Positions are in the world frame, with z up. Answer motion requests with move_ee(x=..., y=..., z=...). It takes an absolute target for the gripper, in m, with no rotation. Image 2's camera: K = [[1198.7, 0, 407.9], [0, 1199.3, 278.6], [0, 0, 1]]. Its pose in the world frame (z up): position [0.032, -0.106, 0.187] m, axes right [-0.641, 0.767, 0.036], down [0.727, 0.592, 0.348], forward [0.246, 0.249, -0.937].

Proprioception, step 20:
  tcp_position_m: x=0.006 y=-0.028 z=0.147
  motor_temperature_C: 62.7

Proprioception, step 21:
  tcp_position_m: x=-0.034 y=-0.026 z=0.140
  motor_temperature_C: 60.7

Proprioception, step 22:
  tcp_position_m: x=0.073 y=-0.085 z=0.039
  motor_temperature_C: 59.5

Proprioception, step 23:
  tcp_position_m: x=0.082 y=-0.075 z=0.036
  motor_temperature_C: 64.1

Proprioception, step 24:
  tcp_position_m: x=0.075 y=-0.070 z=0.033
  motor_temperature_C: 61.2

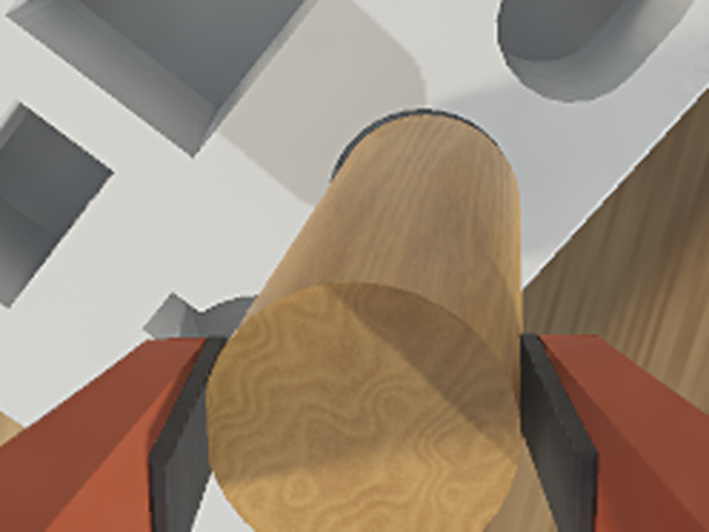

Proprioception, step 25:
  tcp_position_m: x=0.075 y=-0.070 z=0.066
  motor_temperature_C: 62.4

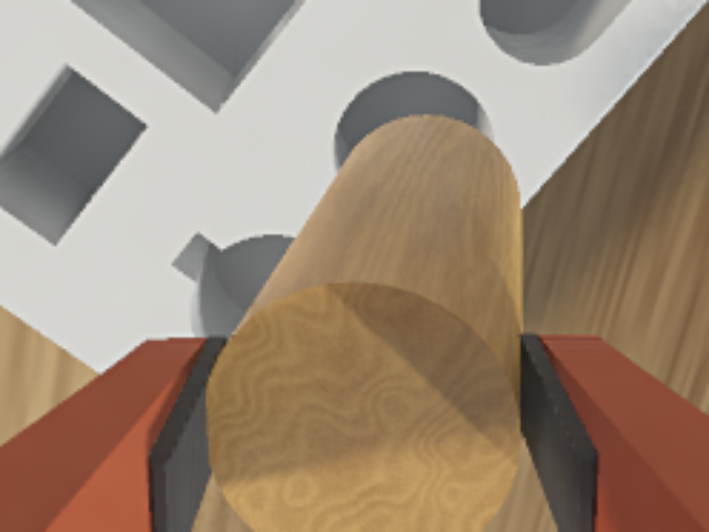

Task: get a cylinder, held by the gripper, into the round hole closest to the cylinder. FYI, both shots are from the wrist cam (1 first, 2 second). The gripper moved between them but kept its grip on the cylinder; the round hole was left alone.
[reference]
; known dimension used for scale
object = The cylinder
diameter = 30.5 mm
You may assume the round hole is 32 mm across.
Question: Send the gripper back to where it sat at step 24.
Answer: move_ee(x=0.075, y=-0.070, z=0.033)
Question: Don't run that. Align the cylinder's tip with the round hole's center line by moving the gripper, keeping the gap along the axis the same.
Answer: move_ee(x=0.076, y=-0.069, z=0.066)
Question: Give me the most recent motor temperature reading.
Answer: 62.4 C
